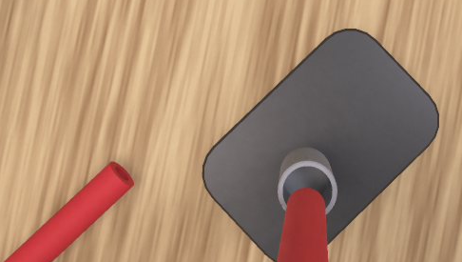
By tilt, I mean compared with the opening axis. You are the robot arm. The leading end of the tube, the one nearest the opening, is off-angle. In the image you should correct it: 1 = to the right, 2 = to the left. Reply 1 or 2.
2
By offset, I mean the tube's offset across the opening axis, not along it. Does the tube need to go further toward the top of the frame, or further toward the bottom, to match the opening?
Further toward the top
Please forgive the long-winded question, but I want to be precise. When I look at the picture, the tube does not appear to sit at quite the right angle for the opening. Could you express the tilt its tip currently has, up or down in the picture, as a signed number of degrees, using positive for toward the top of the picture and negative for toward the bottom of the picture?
+2°
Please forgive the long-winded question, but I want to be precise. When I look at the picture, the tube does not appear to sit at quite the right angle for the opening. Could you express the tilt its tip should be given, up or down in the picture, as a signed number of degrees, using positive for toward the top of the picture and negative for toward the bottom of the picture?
-2°
